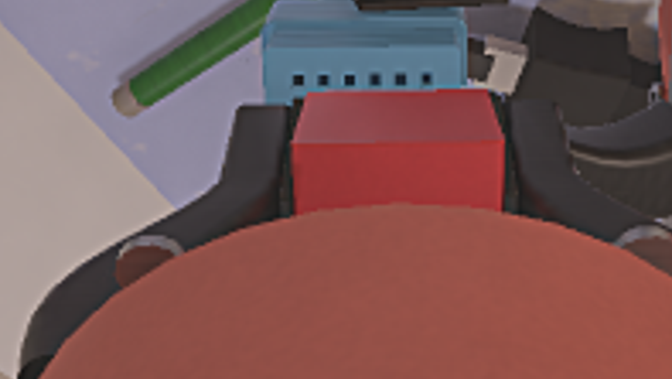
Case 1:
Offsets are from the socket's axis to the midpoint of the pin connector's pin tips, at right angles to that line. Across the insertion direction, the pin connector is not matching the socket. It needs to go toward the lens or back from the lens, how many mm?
Back from the lens, 1 mm.

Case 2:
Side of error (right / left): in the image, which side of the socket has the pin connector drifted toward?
Right

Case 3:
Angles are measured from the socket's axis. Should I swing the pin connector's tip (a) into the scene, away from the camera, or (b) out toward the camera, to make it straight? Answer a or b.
b
